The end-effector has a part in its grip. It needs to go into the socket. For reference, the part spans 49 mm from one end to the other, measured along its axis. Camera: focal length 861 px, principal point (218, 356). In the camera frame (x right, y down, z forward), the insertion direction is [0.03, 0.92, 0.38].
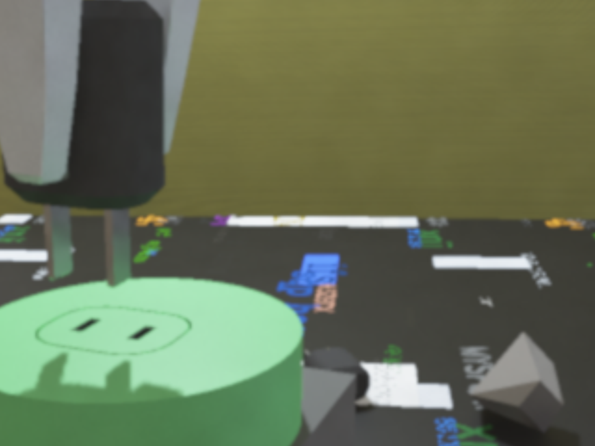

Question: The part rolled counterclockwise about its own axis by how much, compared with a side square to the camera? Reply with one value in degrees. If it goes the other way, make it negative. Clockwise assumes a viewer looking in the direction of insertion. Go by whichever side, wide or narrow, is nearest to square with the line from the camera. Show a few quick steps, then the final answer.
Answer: Across its lower end, its midline runs from (57, 275) to (122, 284)
Square to the camera, that would run from (51, 280) to (127, 278)
So it's rolled about 31° clockwise
=> -31

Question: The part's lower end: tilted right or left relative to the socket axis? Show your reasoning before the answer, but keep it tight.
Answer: Lower end at (89, 279)
30 mm back along its center line: (82, 115)
If it were straight, that would be at (74, 115)
The difference has a component of 8.2 px right
At about 5.77 px/mm, that's 8.2 / 5.77 = 1.4 mm
Its rear end leans asin(1.4 / 30) = 3° that way, so its lower end points left
=> left

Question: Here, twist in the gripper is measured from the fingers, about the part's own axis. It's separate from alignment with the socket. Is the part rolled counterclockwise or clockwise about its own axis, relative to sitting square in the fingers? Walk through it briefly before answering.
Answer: Across its lower end, its midline runs from (57, 275) to (122, 284)
Square in the fingers, that would run from (60, 274) to (119, 285)
So it's rolled about 8° counterclockwise
=> counterclockwise

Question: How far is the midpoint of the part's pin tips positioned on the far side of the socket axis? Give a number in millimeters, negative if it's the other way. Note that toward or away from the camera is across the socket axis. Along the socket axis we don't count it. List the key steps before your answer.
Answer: Lower end at (89, 279), socket at (113, 328)
Gap along the axis ≈ 11.2 mm
Pushed straight in, it lands at (94, 335)
Its miss has a component of 5.1 px closer to the camera
Scale that way ≈ 1.79 px/mm
Offset = 5.1 / 1.79 = 2.8 mm
=> -2.8

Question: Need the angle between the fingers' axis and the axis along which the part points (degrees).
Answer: 0 degrees
